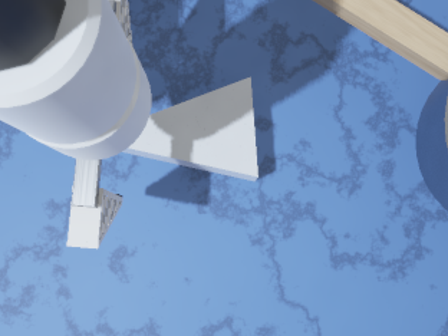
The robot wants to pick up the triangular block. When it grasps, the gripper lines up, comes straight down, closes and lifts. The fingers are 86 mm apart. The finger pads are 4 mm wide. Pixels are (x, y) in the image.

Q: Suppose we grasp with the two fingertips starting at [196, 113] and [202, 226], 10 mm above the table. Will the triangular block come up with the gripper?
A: No
